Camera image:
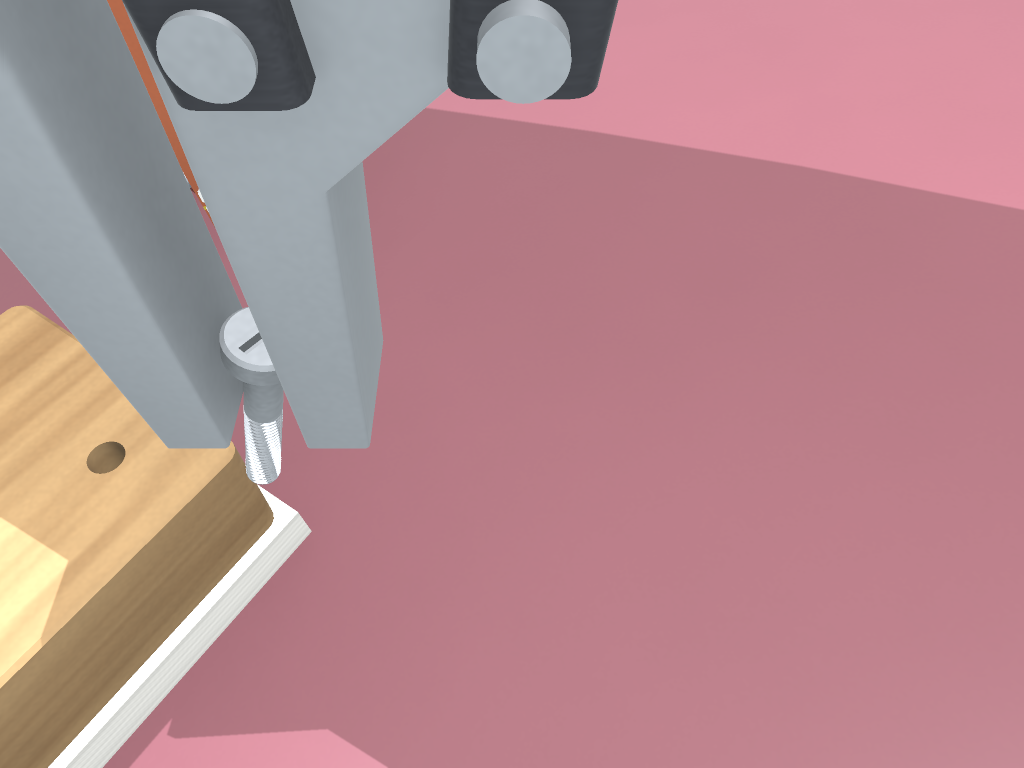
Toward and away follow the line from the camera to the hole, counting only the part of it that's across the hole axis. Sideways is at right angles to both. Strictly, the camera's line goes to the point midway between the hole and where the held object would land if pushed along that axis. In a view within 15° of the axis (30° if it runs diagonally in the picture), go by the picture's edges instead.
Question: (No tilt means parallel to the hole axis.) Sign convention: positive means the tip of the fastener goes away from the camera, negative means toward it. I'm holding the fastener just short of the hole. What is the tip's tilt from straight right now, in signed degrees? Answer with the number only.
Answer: 10.8
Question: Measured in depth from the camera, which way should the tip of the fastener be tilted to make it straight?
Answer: Toward the camera
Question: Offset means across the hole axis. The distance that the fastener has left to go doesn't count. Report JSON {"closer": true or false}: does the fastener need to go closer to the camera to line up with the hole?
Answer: {"closer": false}
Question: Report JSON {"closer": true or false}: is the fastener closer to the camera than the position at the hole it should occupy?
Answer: {"closer": true}
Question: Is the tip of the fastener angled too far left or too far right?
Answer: Too far left
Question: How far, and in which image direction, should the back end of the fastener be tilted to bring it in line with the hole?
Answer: 10.7° to the left
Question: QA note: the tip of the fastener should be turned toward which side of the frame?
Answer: Right
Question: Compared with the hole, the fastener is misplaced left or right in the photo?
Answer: Right
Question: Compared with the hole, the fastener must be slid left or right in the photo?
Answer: Left
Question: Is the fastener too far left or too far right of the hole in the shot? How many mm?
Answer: Right, 14 mm
